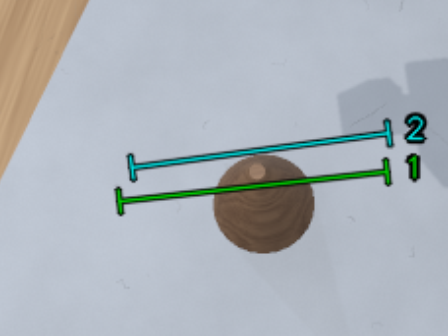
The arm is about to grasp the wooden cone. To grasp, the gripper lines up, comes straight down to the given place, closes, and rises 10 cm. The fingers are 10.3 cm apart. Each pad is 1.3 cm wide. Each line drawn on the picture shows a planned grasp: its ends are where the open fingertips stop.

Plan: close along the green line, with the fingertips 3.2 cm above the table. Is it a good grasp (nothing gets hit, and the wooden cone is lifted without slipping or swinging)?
Yes.
